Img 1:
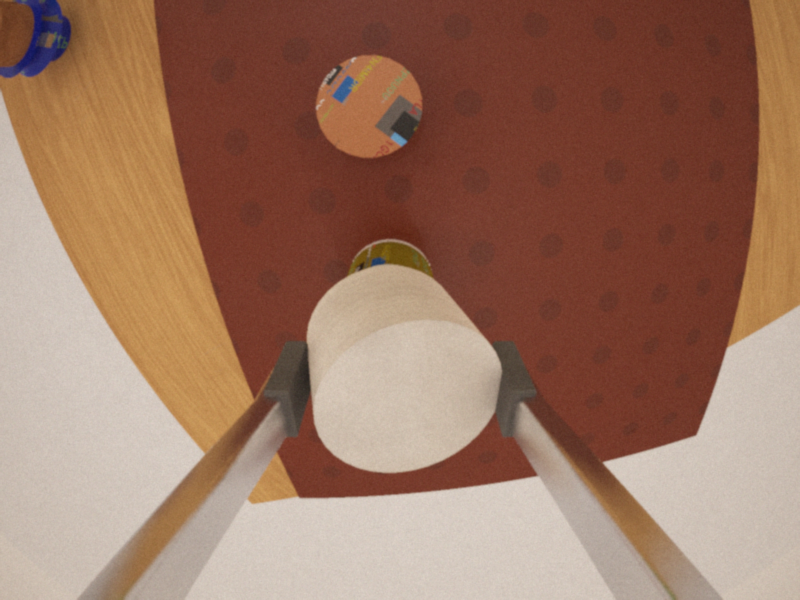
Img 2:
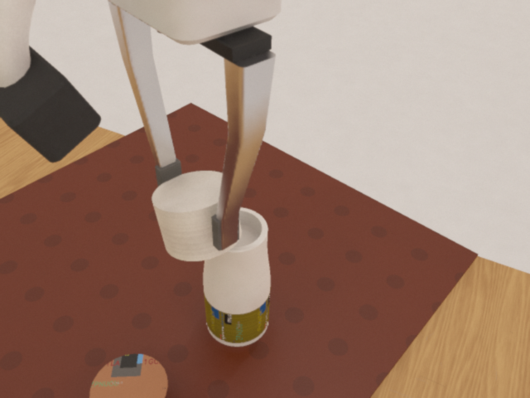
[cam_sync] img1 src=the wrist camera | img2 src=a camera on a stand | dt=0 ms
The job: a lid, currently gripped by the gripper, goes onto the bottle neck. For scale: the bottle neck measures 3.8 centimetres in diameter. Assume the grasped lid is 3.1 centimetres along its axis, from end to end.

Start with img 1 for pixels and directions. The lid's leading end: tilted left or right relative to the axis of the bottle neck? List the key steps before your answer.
Leading end at (383,337)
30 mm back along its center line: (411,404)
If it were straight, that would be at (379,406)
The difference has a component of 32.4 px right
At about 4.52 px/mm, that's 32.4 / 4.52 = 7.2 mm
Its tail end leans asin(7.2 / 30) = 14° that way, so its leading end points left
=> left
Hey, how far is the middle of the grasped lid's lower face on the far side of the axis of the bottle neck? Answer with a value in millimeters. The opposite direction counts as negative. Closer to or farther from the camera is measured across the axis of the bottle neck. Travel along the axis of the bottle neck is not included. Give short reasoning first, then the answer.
Img 1: leading end at (383,337), bottle neck at (384,387)
Img 2: leading end at (203,237), bottle neck at (236,227)
Let g be the gap along the axis, d the offset away from img 1's camera, and s the offset to the right in img 1
s ≈ -1.1 mm
In img 1 it looks -14.1 mm out along the axis: 0.61 g + 0.79 d + 0.01 s = -14.1
In img 2 it looks -18.4 mm across the axis (right is positive): 0.83 d - 0.56 s = -18.4
Solving: g = 6.6 mm, d = -22.9 mm
=> -22.9
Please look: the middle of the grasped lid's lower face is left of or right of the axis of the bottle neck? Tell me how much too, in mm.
left, 1.1 mm
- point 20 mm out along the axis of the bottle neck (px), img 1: (382,429)
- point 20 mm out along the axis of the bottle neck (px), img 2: (235,202)
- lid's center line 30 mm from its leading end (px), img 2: (192,191)
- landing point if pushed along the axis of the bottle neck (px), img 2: (204,245)
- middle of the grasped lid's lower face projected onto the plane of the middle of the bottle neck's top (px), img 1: (384,326)
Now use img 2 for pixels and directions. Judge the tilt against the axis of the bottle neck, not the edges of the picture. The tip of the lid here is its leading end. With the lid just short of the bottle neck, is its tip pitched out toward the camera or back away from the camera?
Out toward the camera
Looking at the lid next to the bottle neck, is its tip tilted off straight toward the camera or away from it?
Its tip is tilted off toward the camera.
